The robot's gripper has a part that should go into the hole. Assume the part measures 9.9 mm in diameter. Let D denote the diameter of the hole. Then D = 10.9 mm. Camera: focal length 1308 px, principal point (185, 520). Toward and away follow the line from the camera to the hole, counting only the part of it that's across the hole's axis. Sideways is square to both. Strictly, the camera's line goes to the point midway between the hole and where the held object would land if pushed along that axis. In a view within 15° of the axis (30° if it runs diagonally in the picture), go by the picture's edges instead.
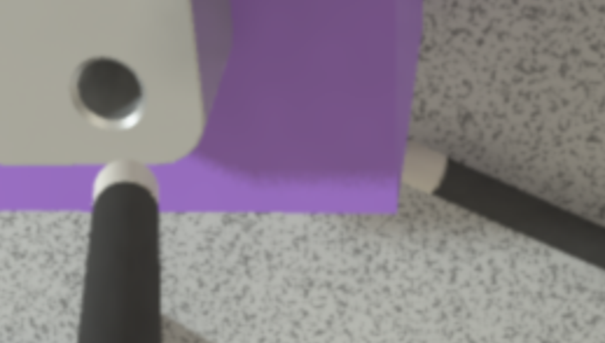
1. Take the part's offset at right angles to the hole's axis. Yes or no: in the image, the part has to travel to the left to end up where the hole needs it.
Yes
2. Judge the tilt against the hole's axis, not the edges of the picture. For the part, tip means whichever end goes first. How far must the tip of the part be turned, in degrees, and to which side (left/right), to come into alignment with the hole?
5 degrees, right
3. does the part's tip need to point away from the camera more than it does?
no
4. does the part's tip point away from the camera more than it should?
yes
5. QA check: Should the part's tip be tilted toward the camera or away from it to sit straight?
The tip should be tilted 20° toward the camera.
